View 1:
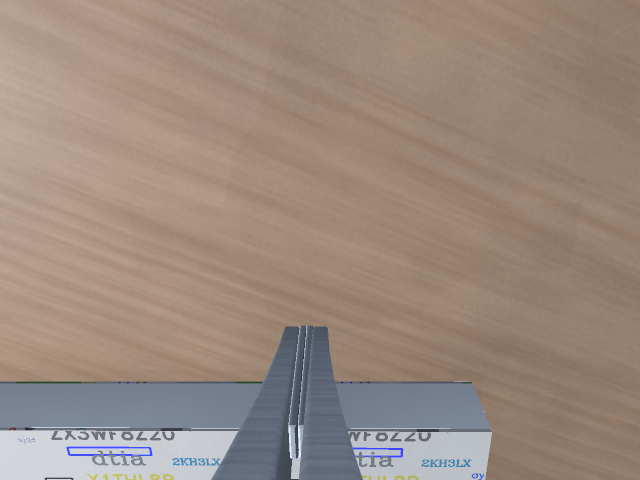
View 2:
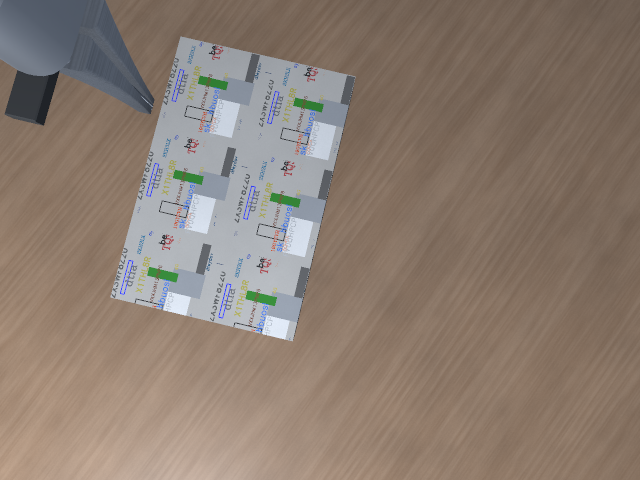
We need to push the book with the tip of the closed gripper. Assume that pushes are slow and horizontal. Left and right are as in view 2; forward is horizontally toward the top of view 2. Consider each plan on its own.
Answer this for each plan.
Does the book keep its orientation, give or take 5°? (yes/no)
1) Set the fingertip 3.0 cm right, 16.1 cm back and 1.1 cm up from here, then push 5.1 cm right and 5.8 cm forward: no
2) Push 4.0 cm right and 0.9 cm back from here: no
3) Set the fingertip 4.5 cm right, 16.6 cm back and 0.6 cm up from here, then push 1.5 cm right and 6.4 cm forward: yes
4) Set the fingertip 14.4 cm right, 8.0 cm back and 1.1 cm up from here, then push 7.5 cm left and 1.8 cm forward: yes
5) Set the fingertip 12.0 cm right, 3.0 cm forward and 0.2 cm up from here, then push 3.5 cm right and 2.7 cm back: no
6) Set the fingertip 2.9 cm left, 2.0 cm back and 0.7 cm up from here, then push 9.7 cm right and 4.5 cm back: yes
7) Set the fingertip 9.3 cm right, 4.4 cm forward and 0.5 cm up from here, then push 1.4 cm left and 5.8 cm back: yes
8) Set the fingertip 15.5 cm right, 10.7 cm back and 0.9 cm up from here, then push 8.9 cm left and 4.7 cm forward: yes
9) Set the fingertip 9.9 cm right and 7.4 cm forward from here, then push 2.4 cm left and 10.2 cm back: yes
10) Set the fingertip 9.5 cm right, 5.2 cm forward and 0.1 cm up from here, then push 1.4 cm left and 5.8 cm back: yes
